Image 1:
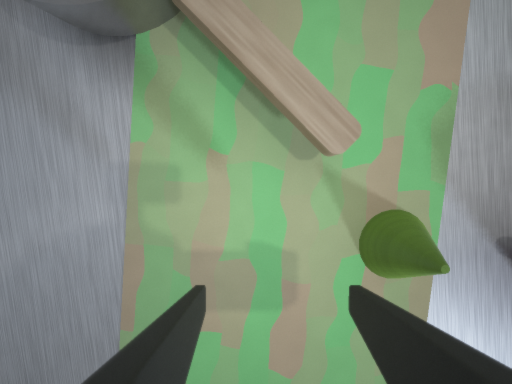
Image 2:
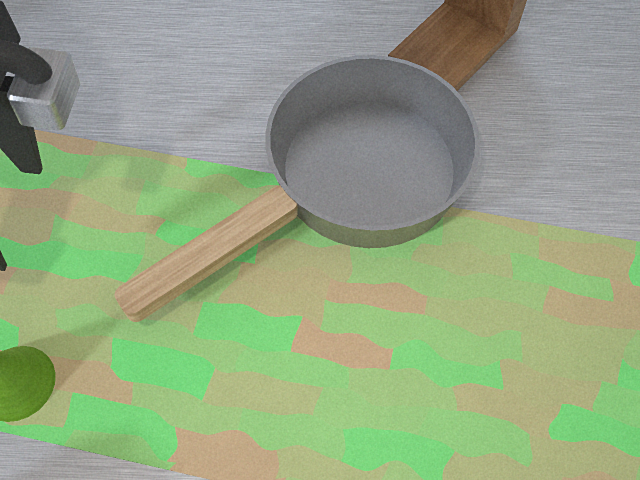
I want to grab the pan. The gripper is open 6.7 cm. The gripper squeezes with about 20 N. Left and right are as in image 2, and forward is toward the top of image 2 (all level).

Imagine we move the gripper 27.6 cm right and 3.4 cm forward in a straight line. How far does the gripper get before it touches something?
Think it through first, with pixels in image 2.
Path of the gripper's tip: [14, 217] to [445, 172]
Height above the table: 5.9 cm to 5.9 cm
Nothing is in the way.
Answer: All the way
